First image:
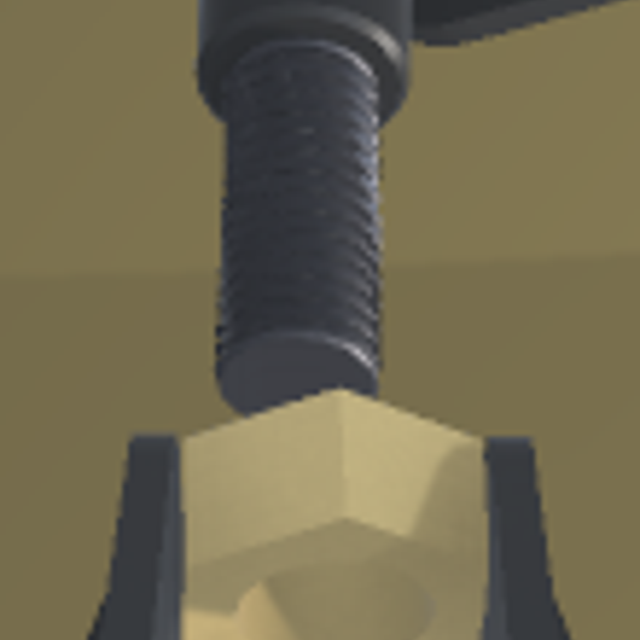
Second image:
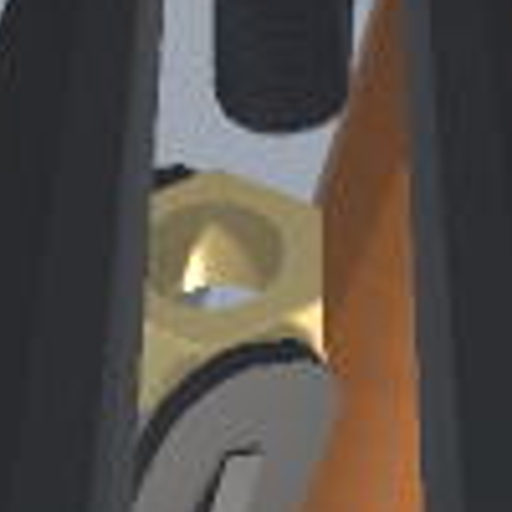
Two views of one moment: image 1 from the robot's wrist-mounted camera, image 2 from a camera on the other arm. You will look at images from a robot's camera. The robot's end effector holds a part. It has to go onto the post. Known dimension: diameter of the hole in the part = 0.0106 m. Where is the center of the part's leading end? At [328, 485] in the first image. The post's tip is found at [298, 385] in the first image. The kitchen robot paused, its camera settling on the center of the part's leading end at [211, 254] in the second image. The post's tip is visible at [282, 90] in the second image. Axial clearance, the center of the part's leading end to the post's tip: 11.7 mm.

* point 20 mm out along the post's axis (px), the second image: [280, 283]
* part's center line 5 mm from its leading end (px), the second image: [213, 303]
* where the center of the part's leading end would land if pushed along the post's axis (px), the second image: [210, 137]
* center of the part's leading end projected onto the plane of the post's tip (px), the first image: [330, 317]
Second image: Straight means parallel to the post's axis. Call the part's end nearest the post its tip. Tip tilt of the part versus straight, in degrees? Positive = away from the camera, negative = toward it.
+2°
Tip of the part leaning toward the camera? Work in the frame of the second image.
No
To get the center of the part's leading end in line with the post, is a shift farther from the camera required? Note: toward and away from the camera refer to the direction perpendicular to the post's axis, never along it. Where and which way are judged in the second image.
yes
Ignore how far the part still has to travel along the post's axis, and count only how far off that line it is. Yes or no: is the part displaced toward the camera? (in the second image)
Yes
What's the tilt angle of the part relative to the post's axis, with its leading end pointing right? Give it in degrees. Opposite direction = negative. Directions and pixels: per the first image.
-3
